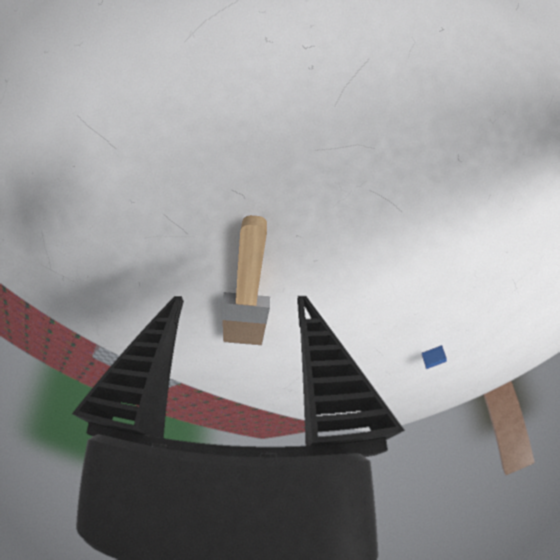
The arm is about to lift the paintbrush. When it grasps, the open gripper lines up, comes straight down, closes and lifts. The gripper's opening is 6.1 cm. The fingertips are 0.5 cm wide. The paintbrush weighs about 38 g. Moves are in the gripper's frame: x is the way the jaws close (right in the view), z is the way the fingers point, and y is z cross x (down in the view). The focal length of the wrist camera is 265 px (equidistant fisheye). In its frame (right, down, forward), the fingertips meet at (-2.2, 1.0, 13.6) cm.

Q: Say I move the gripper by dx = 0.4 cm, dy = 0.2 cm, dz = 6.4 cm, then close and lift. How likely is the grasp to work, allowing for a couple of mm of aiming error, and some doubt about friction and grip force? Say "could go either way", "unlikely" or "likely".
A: likely

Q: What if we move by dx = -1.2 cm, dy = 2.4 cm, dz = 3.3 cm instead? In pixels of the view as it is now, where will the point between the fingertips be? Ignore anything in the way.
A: (229, 283)

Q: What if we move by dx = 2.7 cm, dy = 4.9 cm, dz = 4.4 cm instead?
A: (285, 294)

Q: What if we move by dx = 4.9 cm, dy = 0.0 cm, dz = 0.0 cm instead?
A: (333, 297)

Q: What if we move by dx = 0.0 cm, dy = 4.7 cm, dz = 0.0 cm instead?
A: (247, 343)

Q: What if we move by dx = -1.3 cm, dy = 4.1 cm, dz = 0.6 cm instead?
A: (227, 331)

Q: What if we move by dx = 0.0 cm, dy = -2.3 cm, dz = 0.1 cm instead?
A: (233, 265)

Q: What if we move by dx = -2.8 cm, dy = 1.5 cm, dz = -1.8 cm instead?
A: (188, 342)

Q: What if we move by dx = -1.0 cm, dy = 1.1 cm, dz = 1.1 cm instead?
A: (225, 295)
